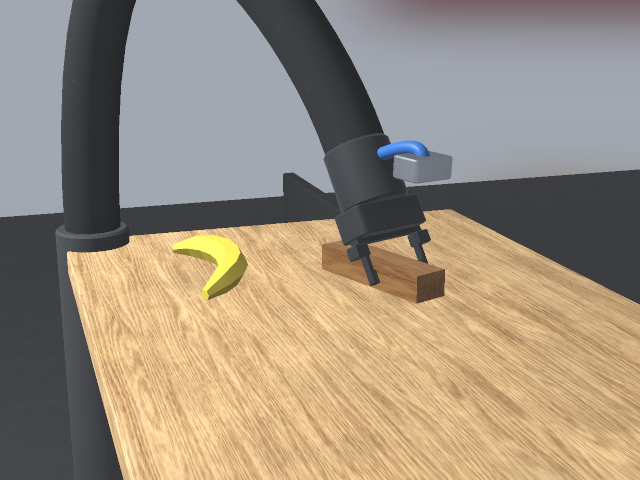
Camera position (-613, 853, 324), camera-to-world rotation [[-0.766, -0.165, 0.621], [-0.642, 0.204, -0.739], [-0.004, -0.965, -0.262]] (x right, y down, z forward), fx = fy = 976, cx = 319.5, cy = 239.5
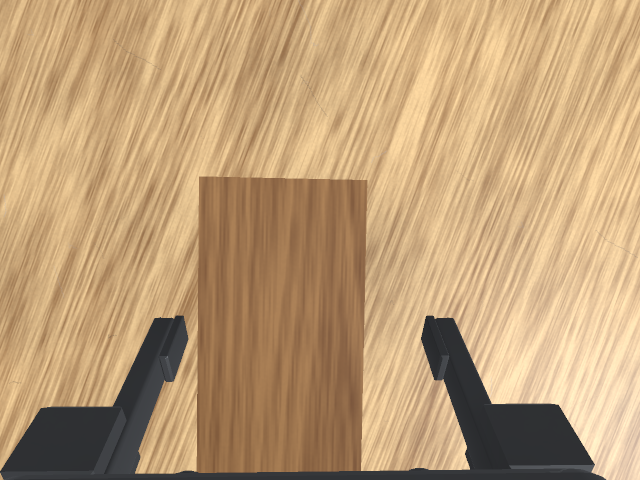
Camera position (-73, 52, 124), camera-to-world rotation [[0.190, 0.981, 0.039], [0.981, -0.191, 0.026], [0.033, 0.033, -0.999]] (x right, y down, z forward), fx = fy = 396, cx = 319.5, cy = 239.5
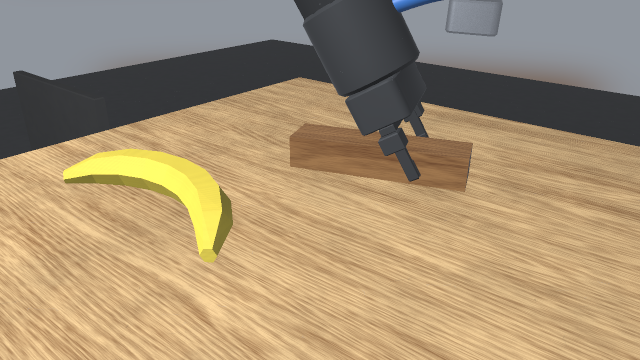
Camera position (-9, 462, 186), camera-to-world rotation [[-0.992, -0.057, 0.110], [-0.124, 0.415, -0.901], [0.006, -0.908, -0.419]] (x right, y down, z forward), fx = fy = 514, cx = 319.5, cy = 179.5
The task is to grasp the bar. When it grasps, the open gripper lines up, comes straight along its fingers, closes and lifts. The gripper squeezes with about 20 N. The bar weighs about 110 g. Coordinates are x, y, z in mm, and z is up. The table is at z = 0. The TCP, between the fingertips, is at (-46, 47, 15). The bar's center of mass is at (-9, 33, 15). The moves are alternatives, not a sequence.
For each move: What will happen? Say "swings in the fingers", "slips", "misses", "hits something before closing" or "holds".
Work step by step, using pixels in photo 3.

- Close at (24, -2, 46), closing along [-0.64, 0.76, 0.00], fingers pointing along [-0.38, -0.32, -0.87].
Open fingertips: (327, 99) and (367, 116)
Their height above the table: 46 mm
Way in: clear.
Between the pads: nothing. They close 17 mm short of it.
Answer: misses

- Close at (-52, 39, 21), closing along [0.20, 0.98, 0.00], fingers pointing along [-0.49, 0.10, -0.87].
Open fingertips: (424, 167) and (434, 140)
Their height above the table: 21 mm
Way in: clear.
The fingers overlap it by 12 mm from their tips.
Width at the pads: 39 mm
Once gripped, the pads press on it head-on.
Weight: about 110 g
Center of mass: (379, 155)
The pads can hold that.
Answer: holds

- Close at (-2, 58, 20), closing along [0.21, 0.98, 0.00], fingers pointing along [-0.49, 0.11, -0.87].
Open fingertips: (359, 174) and (378, 146)
Their height above the table: 20 mm
Way in: a finger hits the bar at (369, 135).
Answer: hits something before closing

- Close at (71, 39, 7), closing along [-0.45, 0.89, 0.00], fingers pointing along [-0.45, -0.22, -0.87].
Open fingertips: (279, 147) and (300, 173)
Their height above the table: 7 mm
Way in: clear.
The fingers overlap it by 5 mm from their tips.
They meet a corner or a slope.
That's too steep for friction to hold.
Answer: slips

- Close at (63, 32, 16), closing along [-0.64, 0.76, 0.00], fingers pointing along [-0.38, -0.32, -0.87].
Open fingertips: (282, 139) and (319, 161)
Their height above the table: 16 mm
Way in: clear.
The fingers overlap it by 16 mm from their tips.
They meet a corner or a slope.
That's too steep for friction to hold.
Answer: slips

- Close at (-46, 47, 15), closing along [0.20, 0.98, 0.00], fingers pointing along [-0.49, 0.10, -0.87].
Open fingertips: (416, 177) and (427, 149)
Their height above the table: 15 mm
Way in: clear.
The fingers overlap it by 19 mm from their tips.
Width at the pads: 39 mm
Once gripped, the pads press on it head-on.
Weight: about 110 g
Center of mass: (379, 155)
The pads can hold that.
Answer: holds
